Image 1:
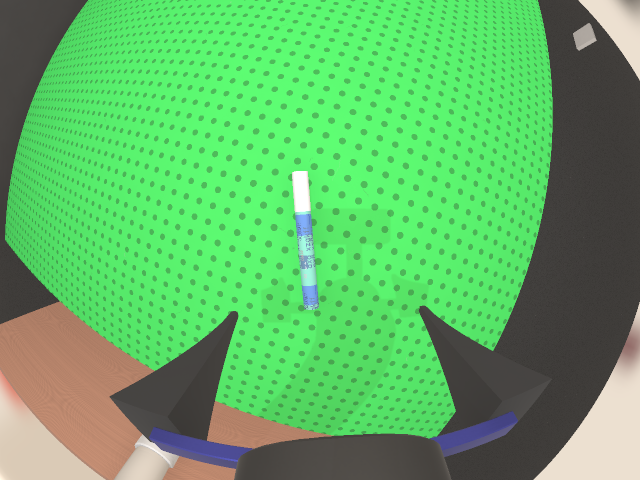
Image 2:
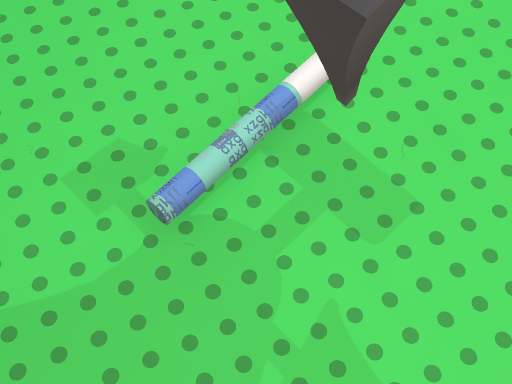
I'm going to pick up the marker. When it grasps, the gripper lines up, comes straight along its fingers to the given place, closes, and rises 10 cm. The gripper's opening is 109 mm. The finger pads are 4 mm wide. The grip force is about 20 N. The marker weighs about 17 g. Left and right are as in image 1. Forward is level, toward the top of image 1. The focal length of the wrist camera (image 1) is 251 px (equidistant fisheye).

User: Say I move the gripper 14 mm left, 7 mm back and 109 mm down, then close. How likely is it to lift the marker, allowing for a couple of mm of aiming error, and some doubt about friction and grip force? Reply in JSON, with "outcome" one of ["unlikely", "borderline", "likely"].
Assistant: {"outcome": "borderline"}

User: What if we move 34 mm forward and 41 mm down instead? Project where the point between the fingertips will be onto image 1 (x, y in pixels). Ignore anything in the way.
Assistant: (327, 246)

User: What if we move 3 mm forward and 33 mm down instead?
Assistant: (327, 292)

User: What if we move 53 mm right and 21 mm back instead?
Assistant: (412, 340)

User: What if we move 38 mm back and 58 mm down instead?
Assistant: (326, 330)

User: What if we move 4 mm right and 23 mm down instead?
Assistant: (334, 301)

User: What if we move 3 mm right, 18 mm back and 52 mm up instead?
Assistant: (341, 398)

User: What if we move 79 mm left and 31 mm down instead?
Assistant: (219, 294)

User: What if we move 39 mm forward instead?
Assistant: (330, 247)
